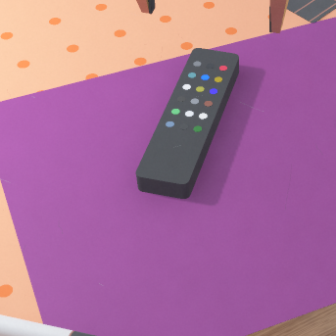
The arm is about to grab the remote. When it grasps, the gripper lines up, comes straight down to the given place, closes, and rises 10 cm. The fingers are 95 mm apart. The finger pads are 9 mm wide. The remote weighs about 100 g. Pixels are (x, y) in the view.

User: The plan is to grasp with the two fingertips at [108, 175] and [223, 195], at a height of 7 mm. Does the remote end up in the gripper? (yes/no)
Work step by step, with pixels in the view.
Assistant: Way in: clear.
The fingers overlap it by 11 mm from their tips.
Width at the pads: 43 mm
Once gripped, the pads press on it head-on.
Weight: about 100 g
Center of mass: [191, 118], 77 mm horizontally from the middle of where it's gripped
The pads can hold that.
Answer: yes
